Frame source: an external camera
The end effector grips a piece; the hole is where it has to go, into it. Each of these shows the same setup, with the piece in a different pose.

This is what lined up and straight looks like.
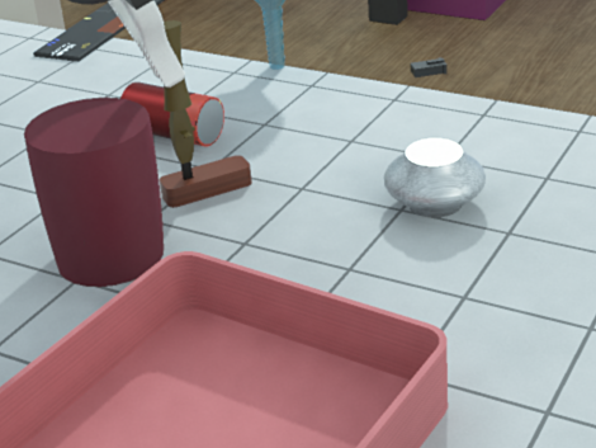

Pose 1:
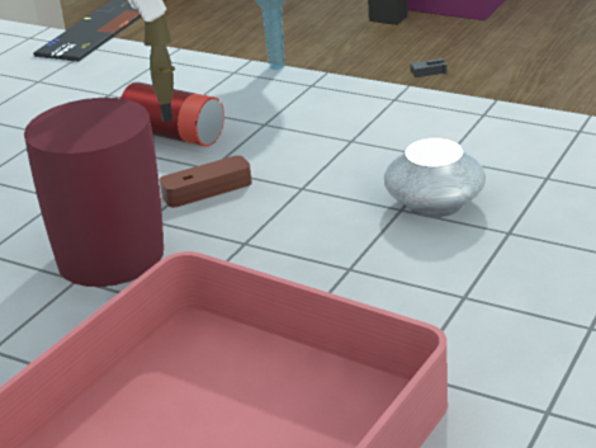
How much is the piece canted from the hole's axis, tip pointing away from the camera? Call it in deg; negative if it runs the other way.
-8
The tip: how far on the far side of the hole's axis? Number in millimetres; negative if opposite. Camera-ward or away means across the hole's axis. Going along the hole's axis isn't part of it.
9
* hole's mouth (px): (187, 177)
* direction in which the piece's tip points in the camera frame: [0.06, 0.94, 0.34]

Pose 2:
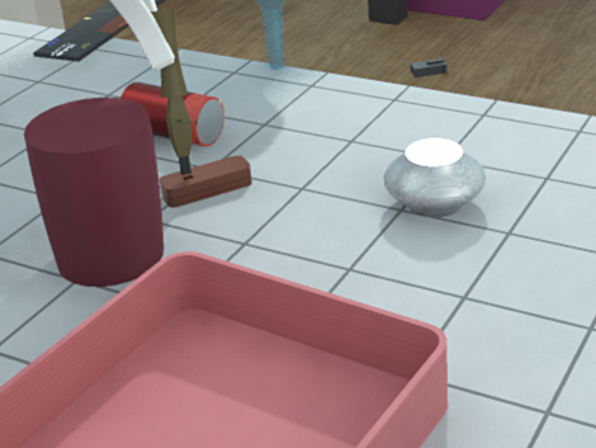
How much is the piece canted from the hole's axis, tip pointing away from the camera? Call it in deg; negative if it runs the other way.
-20
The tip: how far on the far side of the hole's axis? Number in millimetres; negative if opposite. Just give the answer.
-2
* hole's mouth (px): (187, 177)
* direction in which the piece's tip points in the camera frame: [0.12, 0.98, 0.15]

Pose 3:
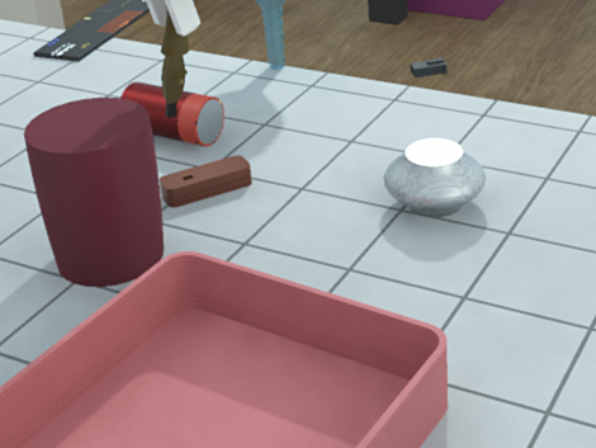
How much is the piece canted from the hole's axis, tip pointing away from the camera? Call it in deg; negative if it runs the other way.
14
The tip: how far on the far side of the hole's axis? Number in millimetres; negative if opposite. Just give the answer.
6
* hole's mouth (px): (187, 177)
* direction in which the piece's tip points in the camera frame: [-0.15, 0.75, 0.64]

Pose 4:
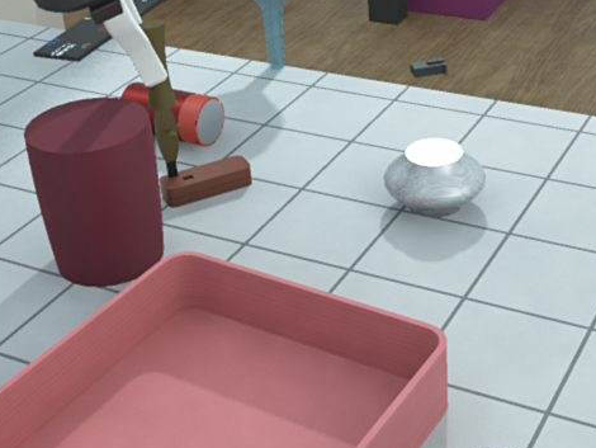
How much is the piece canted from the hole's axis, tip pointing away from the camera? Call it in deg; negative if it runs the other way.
0
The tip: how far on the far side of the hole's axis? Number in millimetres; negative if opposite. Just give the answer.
3
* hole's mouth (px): (187, 177)
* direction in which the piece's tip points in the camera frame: [0.05, 0.88, 0.47]

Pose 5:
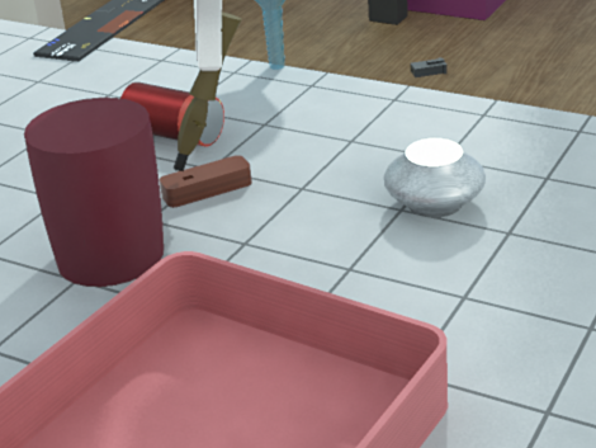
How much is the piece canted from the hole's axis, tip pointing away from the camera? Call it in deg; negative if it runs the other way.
-9
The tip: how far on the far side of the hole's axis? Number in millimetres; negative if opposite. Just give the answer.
-1
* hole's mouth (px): (187, 177)
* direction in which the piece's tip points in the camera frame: [-0.33, 0.91, 0.24]

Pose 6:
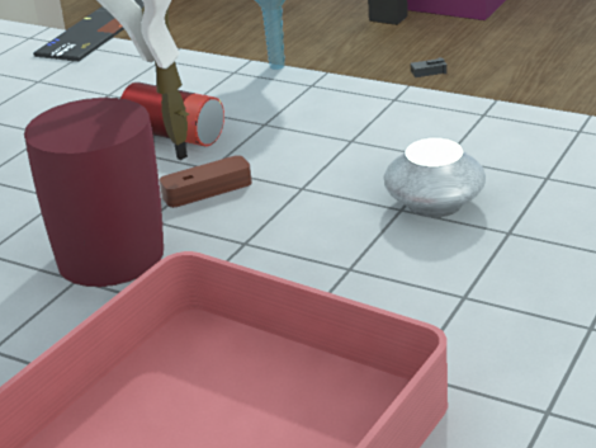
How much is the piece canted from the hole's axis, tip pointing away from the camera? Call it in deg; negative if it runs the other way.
2
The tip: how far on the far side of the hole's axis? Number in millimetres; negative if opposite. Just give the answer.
3
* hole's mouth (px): (187, 177)
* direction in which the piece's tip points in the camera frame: [0.08, 0.86, 0.50]
